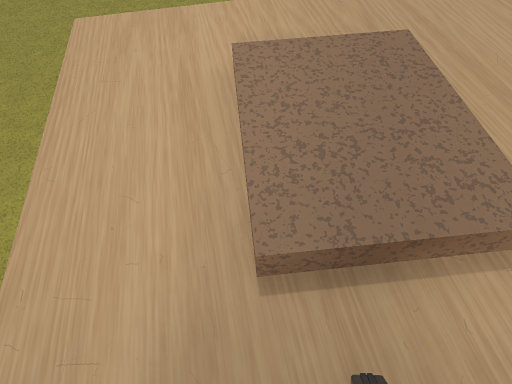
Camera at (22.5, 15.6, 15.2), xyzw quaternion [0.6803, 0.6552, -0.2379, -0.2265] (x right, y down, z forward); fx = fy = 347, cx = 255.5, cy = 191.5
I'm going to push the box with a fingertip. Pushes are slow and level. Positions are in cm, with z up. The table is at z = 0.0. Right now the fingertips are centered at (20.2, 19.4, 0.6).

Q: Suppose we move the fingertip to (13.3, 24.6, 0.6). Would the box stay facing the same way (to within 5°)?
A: No
